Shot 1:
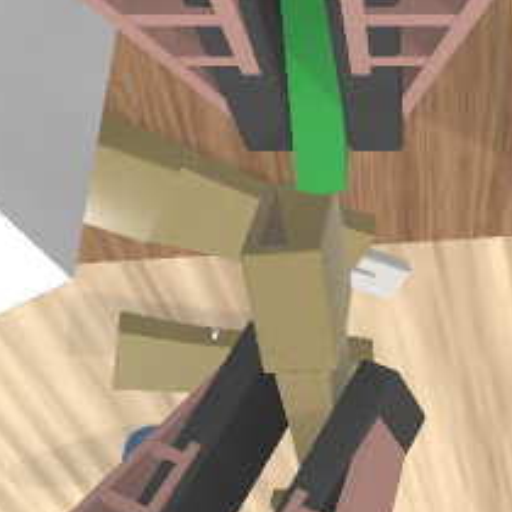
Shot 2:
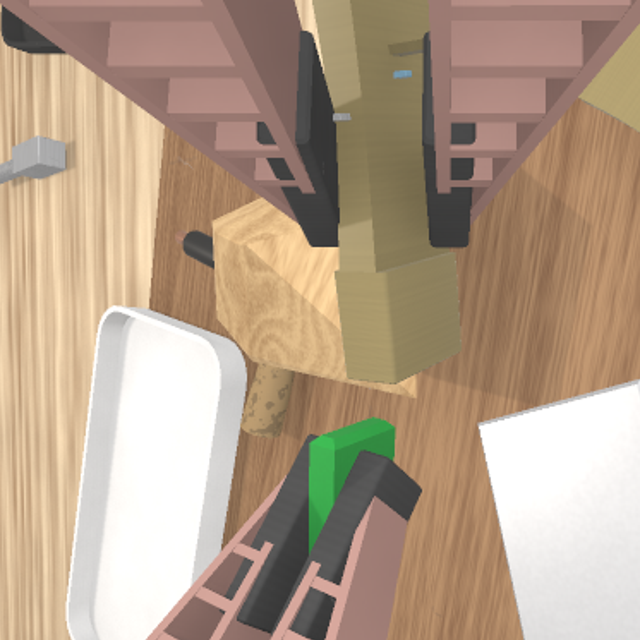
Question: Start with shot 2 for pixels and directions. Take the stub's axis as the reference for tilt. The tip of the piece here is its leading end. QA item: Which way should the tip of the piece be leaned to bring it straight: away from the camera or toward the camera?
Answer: The tip should be leaned 2° toward the camera.
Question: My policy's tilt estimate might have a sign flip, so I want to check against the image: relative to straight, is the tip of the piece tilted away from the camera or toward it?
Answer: The tip is tilted away from the camera.
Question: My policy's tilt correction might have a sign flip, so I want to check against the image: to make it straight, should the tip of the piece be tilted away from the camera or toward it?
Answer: The tip should be tilted toward the camera.
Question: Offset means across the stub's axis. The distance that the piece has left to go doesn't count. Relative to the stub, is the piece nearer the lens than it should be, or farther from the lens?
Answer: Farther
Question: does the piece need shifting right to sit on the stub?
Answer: no
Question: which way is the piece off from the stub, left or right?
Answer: right
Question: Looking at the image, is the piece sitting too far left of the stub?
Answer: No
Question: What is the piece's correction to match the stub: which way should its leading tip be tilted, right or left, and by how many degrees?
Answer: Left, 8 degrees
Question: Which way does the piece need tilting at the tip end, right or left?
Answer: Left
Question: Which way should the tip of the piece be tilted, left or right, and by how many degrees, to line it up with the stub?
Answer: Left, 8 degrees
